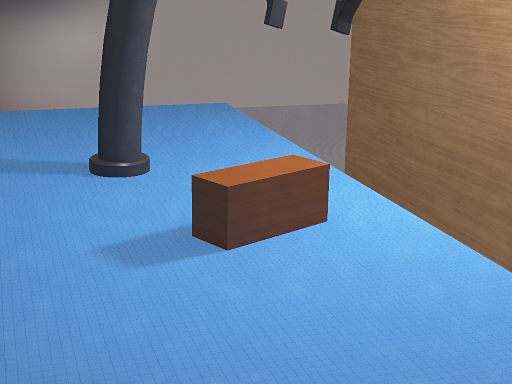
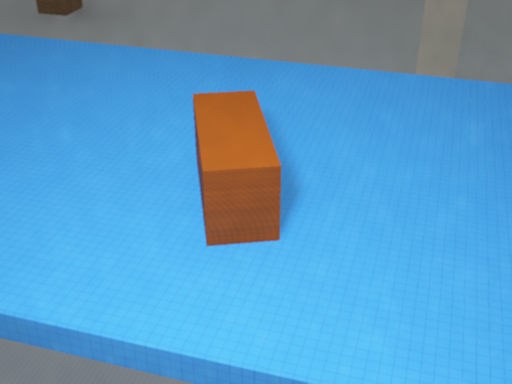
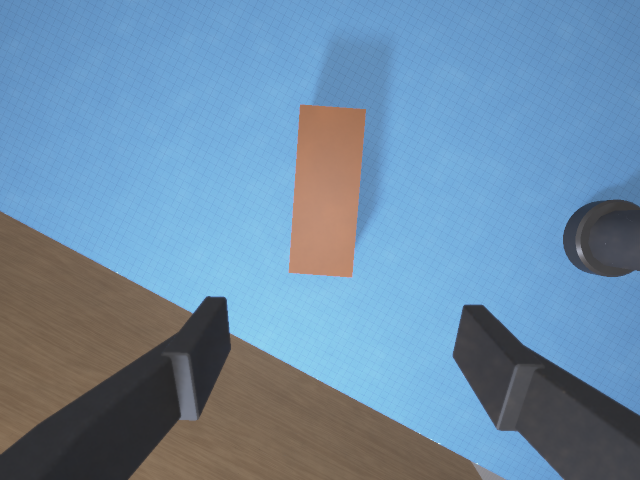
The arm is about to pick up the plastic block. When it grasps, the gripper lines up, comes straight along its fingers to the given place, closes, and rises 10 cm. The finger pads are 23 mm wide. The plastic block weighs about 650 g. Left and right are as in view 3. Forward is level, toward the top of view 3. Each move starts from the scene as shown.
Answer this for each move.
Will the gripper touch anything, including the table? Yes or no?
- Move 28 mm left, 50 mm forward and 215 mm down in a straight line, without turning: Yes
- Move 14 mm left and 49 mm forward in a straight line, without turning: No
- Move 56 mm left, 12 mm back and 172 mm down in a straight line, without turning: Yes
